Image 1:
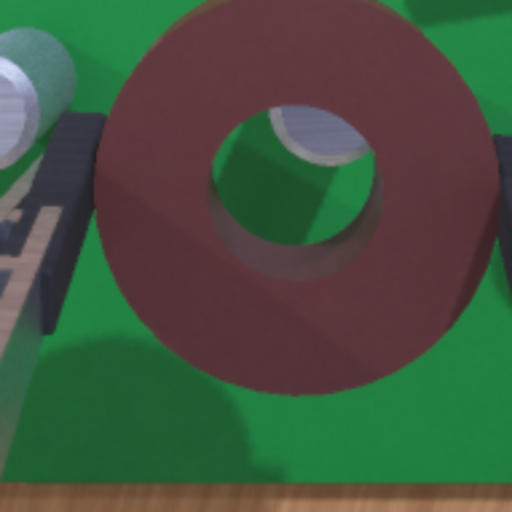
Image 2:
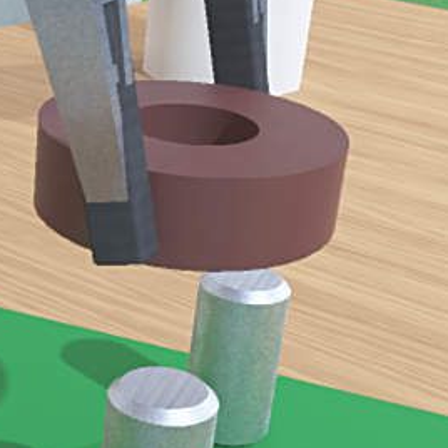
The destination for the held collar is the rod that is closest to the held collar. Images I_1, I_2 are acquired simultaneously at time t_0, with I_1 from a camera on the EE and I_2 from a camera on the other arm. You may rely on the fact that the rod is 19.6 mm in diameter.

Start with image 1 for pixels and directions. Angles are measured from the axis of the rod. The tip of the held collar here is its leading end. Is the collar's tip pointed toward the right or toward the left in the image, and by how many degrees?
Toward the left, 2°
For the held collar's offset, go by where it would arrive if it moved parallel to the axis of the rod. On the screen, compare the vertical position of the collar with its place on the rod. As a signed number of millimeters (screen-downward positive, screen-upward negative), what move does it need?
-2 mm
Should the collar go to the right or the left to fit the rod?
It should go to the right.
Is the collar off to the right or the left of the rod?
It's off to the left.
